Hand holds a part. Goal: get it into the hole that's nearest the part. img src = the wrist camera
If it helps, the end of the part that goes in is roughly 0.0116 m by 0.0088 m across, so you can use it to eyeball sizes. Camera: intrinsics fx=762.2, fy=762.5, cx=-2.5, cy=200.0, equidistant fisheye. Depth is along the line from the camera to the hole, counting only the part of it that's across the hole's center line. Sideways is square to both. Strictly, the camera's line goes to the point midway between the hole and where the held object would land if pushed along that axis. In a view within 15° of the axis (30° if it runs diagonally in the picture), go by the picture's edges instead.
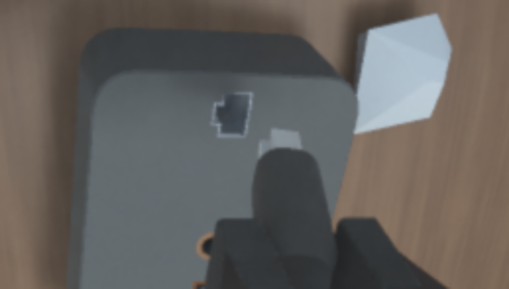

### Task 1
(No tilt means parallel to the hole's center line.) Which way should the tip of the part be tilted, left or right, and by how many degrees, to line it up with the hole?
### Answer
Left, 11 degrees
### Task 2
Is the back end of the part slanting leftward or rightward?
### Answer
It slants leftward.
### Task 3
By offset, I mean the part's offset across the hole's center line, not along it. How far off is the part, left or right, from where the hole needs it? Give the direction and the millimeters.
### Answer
5.0 mm right
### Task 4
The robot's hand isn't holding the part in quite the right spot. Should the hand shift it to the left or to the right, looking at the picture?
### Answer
It should shift it to the left.
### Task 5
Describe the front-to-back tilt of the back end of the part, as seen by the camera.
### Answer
Leaning toward the camera
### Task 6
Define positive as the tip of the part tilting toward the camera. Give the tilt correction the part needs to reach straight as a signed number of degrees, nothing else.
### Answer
10
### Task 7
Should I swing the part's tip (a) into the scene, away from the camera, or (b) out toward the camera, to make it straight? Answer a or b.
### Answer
b
